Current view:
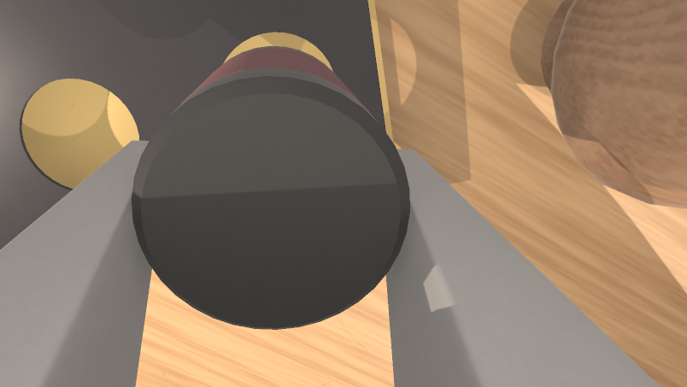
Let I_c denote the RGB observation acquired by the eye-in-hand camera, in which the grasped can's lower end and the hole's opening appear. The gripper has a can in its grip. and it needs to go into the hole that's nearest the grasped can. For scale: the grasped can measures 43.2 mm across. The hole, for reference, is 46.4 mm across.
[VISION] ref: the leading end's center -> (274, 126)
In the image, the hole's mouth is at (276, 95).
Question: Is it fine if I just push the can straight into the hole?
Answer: Yes. It's lined up and straight, so guide it straight in.

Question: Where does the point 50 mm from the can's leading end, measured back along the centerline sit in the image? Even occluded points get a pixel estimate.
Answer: (272, 198)

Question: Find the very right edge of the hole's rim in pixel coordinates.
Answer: (337, 95)

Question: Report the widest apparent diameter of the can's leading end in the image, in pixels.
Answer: 141 px

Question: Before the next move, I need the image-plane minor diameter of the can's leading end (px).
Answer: 137 px

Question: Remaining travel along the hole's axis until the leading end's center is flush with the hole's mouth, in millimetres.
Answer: Can't tell exactly when looking along the axis: about 37 to 55 mm. A side view would settle it.

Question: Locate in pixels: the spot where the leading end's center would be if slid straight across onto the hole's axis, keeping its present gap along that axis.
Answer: (276, 127)

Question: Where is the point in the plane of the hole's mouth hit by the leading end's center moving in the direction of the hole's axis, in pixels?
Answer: (275, 94)
